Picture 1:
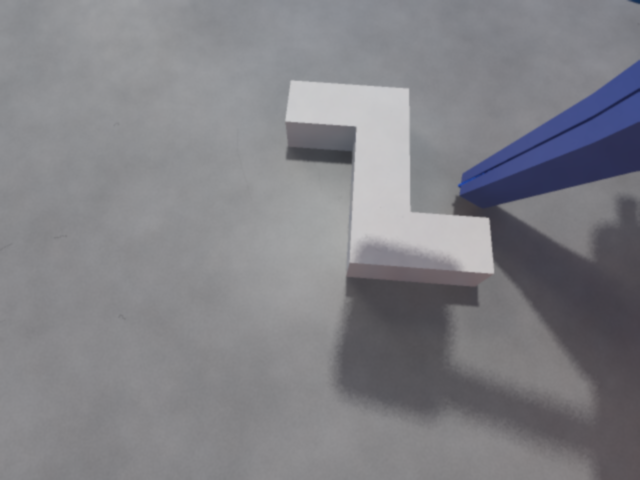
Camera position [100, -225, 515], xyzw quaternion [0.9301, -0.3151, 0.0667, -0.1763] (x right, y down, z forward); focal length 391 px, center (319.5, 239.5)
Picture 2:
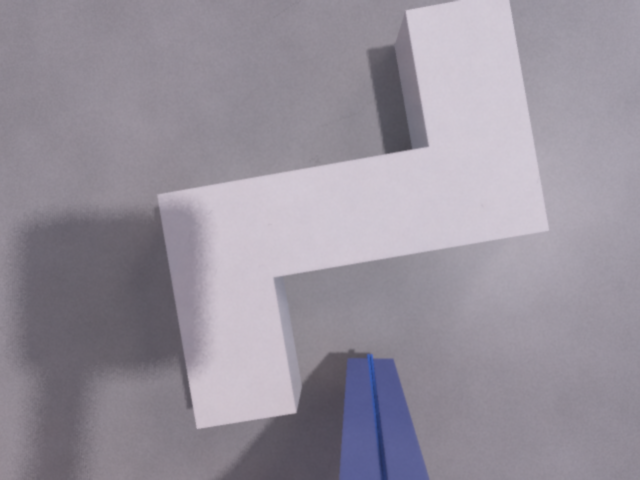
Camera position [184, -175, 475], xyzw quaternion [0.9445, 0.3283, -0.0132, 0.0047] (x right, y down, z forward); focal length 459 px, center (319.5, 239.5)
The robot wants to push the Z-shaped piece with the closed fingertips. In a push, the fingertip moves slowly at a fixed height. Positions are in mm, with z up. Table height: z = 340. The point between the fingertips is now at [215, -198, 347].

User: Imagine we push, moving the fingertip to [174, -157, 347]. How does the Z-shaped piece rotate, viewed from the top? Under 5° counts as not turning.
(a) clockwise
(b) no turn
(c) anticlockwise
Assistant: b
